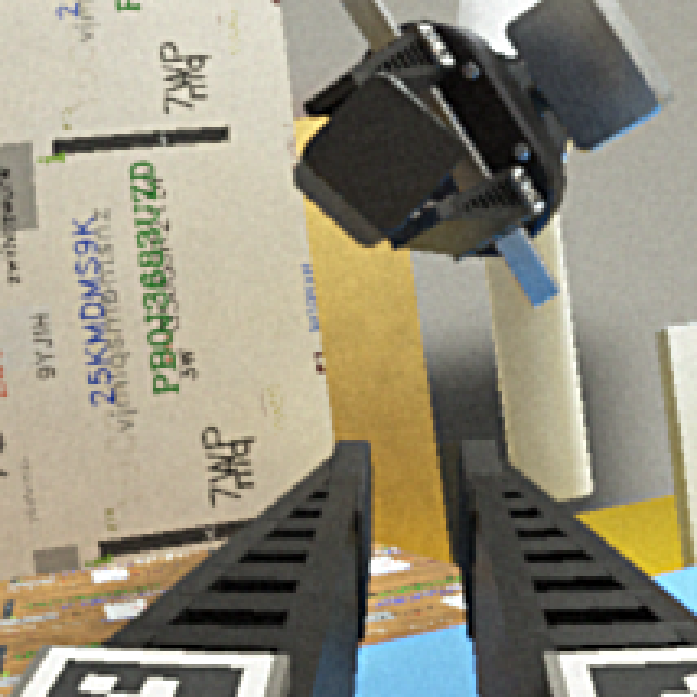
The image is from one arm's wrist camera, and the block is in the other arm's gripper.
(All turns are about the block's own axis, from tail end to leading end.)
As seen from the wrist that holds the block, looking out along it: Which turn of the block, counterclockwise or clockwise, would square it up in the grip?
counterclockwise
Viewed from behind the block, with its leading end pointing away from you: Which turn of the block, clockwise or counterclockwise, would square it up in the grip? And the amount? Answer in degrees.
counterclockwise, 16 degrees
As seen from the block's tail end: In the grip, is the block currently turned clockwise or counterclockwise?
clockwise
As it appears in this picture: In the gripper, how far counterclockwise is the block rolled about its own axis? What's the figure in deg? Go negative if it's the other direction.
16
